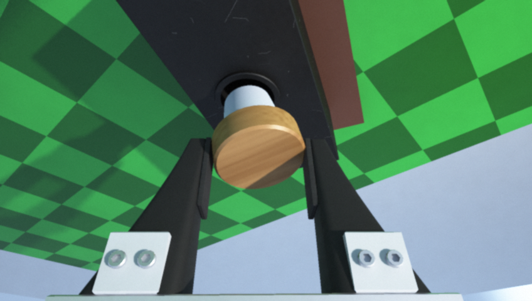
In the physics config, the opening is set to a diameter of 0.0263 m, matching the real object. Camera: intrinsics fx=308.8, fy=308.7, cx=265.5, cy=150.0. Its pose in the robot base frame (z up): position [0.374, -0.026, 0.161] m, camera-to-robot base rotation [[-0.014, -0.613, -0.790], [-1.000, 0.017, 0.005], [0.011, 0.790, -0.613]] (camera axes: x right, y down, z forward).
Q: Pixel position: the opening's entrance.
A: (247, 100)

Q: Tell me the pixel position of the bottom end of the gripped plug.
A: (247, 105)

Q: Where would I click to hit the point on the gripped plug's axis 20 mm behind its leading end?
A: (254, 134)

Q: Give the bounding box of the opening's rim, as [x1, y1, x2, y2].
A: [220, 78, 274, 118]

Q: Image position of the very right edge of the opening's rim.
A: (274, 101)

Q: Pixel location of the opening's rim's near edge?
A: (248, 78)

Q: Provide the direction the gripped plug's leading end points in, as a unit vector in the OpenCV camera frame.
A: [-0.18, -0.71, 0.68]

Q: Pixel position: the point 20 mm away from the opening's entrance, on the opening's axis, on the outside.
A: (246, 130)

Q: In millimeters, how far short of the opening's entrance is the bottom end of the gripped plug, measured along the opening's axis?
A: 6.3 mm

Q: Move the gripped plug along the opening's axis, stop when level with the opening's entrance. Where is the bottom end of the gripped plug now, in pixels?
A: (248, 96)

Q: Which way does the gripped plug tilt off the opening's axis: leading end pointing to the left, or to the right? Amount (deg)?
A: 9.5° left

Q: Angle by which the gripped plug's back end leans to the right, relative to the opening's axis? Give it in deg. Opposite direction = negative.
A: 9.5

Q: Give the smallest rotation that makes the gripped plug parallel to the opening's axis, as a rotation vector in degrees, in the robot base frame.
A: [-10, -6, 0]

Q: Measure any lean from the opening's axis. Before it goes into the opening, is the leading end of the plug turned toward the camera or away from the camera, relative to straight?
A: away

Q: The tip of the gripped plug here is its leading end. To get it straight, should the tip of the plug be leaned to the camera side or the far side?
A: Lean it 6.6° to the camera side.

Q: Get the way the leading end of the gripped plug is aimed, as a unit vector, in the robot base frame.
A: [-0.10, 0.17, -0.98]

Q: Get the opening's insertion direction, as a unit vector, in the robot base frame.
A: [0.00, 0.00, -1.00]

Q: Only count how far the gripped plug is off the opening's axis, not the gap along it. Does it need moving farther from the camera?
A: Yes.

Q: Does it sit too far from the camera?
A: No.
